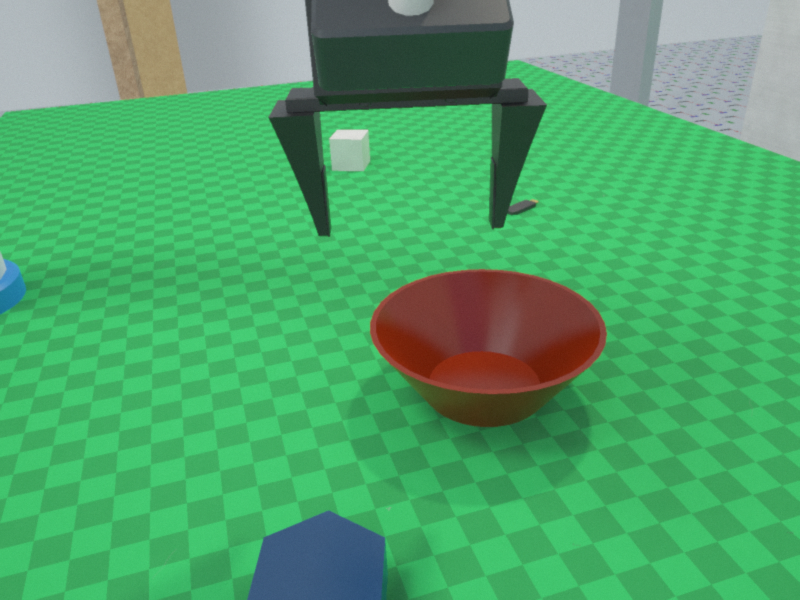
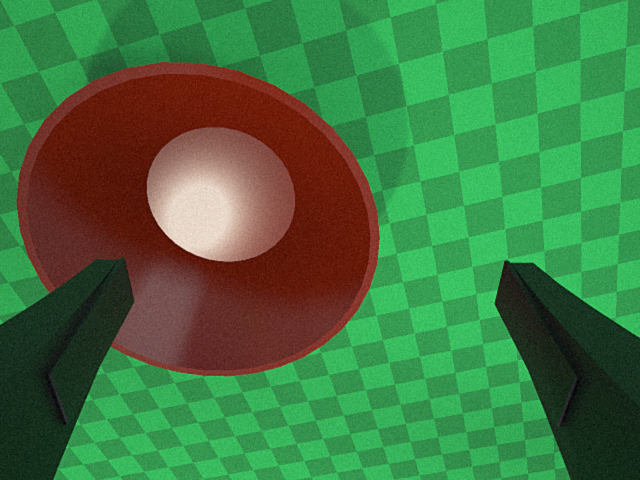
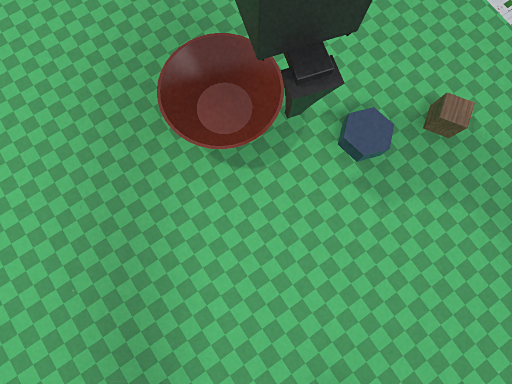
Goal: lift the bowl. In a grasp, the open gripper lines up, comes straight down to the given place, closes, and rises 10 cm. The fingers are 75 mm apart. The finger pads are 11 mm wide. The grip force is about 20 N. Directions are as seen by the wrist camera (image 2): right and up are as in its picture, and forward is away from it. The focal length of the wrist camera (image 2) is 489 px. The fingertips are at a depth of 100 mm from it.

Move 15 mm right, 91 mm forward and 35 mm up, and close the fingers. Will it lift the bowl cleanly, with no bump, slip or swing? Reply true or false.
false

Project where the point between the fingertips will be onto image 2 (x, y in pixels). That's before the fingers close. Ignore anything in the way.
(355, 171)
